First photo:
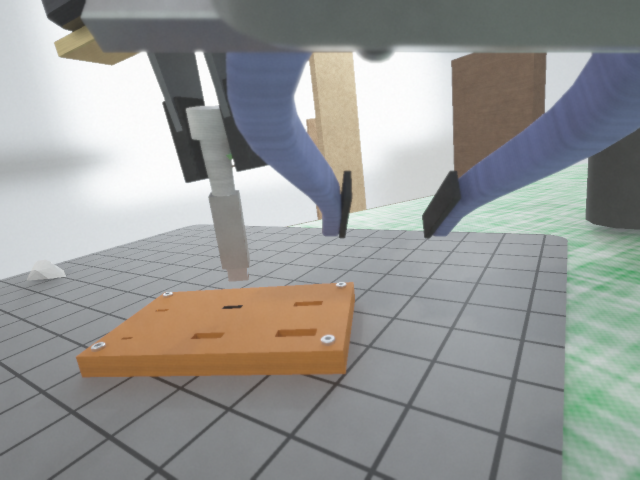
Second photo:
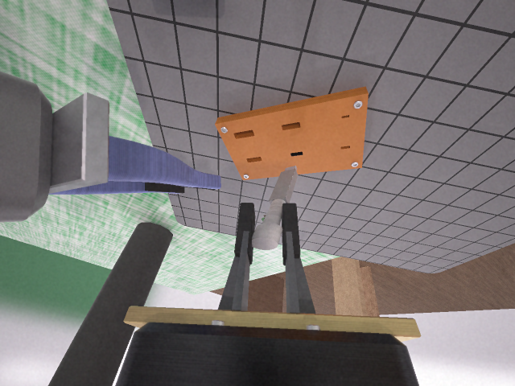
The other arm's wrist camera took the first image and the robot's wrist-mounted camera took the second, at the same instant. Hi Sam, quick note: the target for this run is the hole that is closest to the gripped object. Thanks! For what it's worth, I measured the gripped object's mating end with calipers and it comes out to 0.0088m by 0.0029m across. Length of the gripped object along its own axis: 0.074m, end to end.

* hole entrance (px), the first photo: (232, 307)
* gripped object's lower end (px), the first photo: (239, 279)
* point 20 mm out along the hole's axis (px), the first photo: (224, 265)
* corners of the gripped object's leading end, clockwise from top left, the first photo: (230, 278), (248, 276), (248, 280), (229, 281)
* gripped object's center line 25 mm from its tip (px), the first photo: (230, 230)
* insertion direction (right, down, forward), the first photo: [0.12, 0.96, 0.25]
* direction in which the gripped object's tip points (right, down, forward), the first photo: [0.04, 0.88, 0.48]
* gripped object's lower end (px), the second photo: (291, 168)
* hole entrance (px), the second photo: (296, 154)
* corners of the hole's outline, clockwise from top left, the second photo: (290, 153), (302, 151), (302, 154), (291, 156)
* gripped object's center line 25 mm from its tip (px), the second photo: (284, 187)
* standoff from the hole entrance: 12.0 mm
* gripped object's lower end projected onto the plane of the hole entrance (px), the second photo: (292, 157)
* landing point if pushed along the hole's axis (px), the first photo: (243, 303)
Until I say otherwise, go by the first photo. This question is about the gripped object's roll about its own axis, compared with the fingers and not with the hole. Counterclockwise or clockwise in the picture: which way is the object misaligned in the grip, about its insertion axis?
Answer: counterclockwise
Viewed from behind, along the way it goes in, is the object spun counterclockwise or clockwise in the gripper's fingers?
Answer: counterclockwise
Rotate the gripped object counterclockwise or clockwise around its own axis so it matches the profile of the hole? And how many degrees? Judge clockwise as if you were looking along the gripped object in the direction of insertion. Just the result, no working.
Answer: 12° clockwise
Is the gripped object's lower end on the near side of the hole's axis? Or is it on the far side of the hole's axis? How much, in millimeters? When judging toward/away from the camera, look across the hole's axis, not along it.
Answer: 1.1 mm to the far side
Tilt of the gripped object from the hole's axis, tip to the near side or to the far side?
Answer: far side
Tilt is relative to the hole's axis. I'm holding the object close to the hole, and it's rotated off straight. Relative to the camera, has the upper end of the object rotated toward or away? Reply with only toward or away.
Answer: toward
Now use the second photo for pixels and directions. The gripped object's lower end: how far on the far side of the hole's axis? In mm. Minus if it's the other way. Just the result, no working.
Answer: +4.0
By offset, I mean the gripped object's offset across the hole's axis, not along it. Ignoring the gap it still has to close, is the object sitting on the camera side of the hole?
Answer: No
